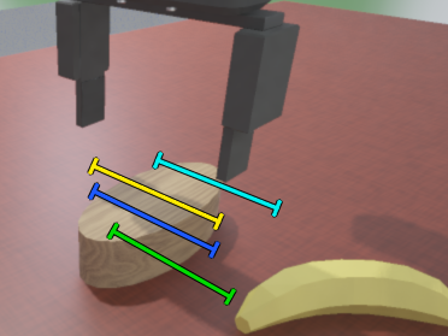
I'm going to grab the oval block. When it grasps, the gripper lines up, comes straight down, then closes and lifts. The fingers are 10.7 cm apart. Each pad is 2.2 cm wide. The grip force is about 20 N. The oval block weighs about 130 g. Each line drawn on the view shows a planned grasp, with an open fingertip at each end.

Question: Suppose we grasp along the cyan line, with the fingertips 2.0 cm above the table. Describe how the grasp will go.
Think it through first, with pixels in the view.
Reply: Open fingertips: [157, 160] and [276, 208]
Way in: clear.
The fingers overlap it by 1.5 cm from their tips.
They meet a corner or a slope.
That's too steep for friction to hold.
Answer: It slips out as the fingers close.
